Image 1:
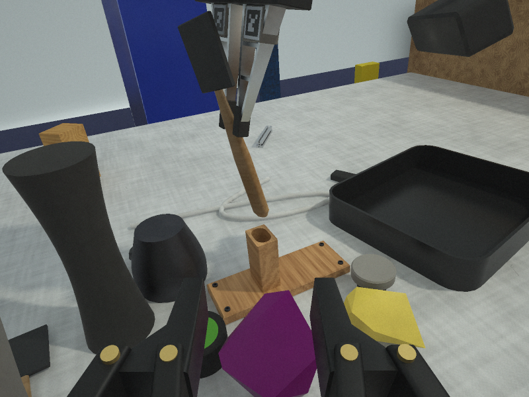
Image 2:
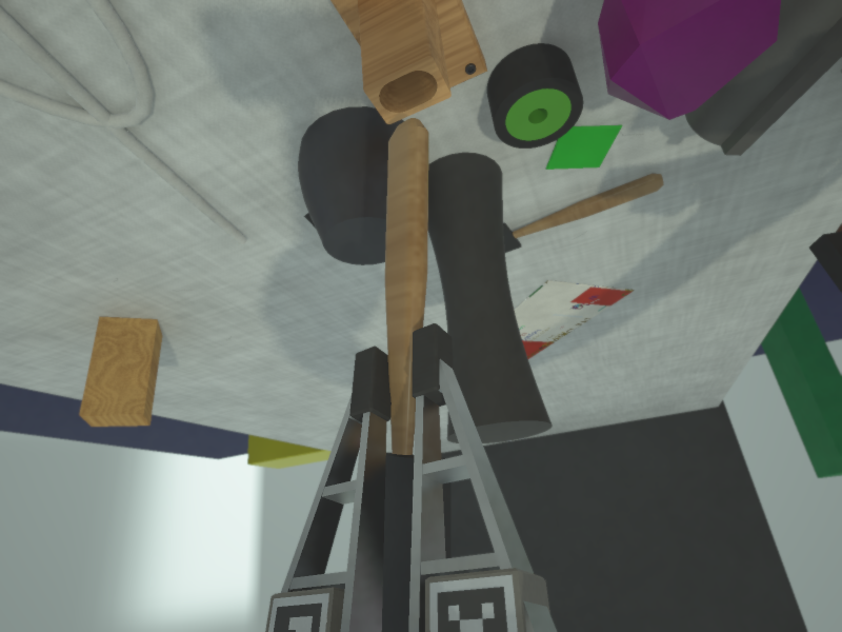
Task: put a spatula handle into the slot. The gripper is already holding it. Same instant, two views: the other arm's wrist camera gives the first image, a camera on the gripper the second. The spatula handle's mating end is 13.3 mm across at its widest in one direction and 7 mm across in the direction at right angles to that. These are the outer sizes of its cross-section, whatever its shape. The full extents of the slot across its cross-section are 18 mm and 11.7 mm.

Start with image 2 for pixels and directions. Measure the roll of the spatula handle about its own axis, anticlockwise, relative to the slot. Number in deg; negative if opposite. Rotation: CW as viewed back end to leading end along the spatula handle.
22.6
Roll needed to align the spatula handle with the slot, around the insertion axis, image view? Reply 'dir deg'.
cw 22.6
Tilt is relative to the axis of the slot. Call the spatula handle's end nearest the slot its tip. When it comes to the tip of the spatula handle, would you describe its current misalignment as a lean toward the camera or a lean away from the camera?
Toward
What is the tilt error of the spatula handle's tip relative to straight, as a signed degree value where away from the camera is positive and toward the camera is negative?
-12.6°
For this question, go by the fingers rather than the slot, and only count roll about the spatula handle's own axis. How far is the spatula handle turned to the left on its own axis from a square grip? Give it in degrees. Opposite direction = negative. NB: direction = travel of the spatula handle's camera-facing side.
15.6
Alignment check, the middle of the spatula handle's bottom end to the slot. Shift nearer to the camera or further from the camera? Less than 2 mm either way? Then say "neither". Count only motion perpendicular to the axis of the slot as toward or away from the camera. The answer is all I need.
Further
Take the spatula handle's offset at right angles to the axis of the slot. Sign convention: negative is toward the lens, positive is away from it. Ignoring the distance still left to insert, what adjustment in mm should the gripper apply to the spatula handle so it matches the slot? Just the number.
3
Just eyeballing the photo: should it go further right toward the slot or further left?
It should go further right.
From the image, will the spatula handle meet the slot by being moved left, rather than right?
No
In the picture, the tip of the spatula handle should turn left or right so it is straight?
left
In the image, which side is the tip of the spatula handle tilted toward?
Right
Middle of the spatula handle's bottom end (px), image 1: [262, 215]
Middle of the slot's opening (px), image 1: [261, 235]
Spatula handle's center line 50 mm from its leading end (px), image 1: [239, 149]
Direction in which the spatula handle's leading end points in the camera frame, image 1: [0.30, 0.87, 0.39]
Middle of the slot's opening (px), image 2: [408, 92]
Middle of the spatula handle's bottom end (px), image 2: [408, 125]
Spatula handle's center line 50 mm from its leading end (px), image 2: [405, 299]
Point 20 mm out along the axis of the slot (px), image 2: [414, 143]
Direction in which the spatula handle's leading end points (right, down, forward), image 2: [0.01, -0.98, 0.21]
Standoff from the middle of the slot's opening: 16 mm
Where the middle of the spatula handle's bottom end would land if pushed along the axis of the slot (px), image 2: [404, 85]
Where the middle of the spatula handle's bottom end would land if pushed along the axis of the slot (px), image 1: [264, 233]
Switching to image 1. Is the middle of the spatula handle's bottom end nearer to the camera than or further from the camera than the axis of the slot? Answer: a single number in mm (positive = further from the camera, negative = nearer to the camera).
1
